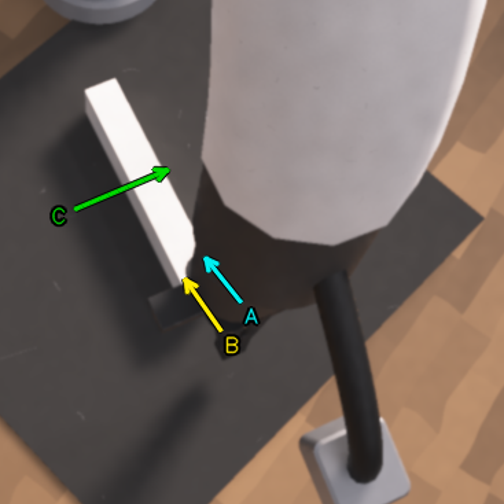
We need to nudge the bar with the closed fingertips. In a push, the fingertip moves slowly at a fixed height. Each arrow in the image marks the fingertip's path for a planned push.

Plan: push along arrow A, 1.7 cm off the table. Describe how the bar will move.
It slides along with almost no turn.
